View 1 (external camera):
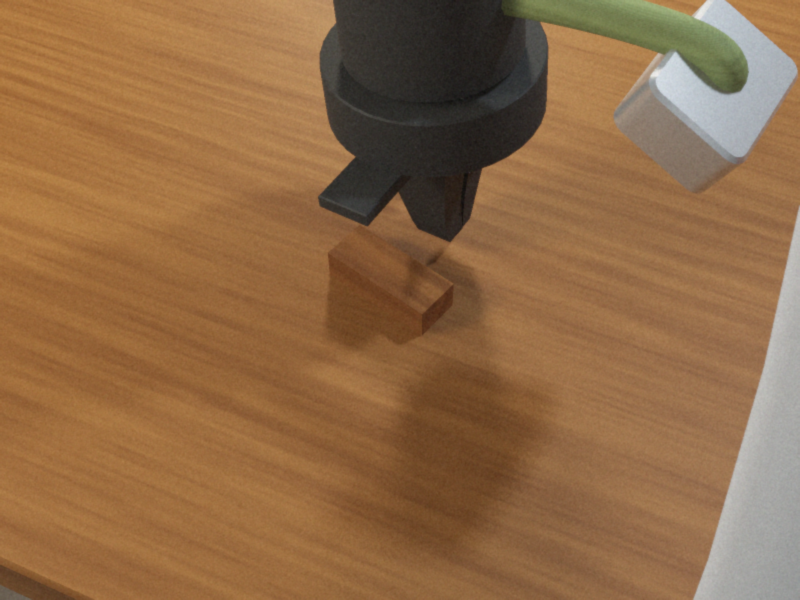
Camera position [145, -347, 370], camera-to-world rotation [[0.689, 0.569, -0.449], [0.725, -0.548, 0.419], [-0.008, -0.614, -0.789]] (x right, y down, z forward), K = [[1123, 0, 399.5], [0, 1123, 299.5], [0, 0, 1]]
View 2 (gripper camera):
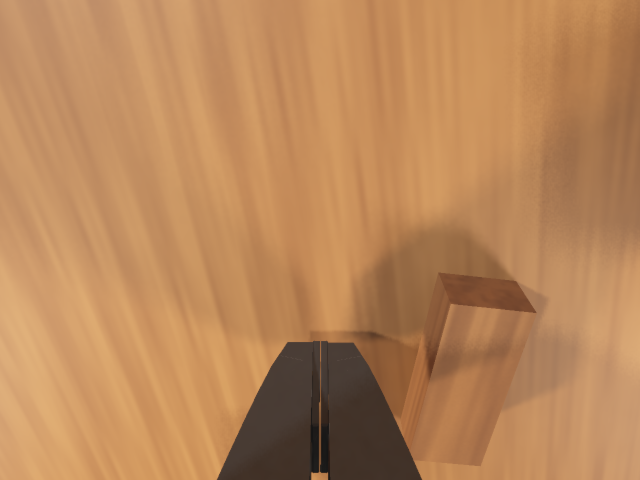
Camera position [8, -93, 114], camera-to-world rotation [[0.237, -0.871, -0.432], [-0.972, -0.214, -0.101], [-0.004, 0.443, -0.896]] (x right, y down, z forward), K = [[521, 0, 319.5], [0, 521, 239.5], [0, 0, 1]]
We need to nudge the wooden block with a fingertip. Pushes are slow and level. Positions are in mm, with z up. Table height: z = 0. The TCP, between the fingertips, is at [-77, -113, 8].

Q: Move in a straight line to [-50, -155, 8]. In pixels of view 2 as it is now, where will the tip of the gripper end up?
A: [512, 308]

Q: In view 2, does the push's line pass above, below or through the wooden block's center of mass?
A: Above it

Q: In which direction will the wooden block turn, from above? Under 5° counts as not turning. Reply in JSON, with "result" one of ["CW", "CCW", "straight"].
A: {"result": "CW"}

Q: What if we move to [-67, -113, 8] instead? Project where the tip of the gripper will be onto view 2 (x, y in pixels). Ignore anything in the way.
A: [328, 332]
